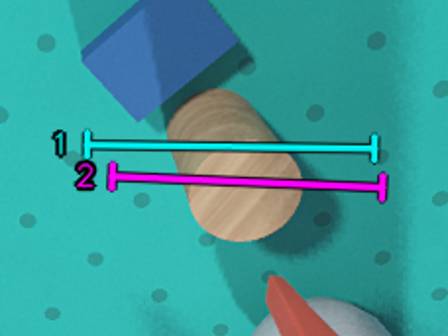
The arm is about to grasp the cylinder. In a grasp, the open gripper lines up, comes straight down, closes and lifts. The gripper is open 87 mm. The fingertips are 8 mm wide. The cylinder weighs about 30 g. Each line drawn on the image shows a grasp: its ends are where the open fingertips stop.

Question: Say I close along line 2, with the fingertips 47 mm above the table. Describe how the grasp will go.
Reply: It's held firmly, and lifts cleanly.
